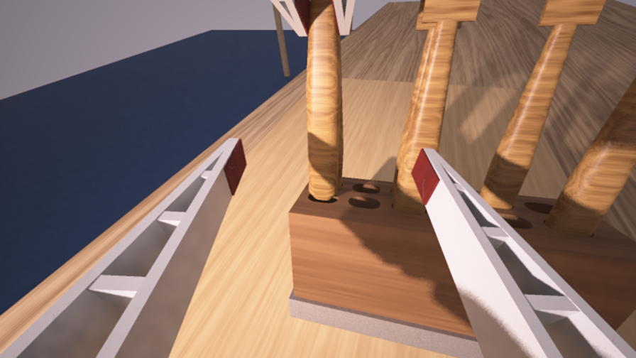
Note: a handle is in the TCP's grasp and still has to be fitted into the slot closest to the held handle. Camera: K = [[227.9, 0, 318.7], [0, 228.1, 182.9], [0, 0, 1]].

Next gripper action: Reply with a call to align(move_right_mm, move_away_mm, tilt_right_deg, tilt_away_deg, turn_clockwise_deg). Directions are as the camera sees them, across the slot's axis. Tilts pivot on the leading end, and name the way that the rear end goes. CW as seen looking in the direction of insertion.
align(0.0, 0.0, 0, 0, 0)
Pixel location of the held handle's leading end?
(323, 197)
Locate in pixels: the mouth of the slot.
(323, 197)
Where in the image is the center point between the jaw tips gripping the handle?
(325, 21)
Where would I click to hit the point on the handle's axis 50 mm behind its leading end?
(323, 108)
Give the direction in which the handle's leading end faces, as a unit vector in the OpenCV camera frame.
[0.00, 0.90, 0.44]
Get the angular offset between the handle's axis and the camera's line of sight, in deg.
60°
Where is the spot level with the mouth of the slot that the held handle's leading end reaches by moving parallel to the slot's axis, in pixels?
(323, 197)
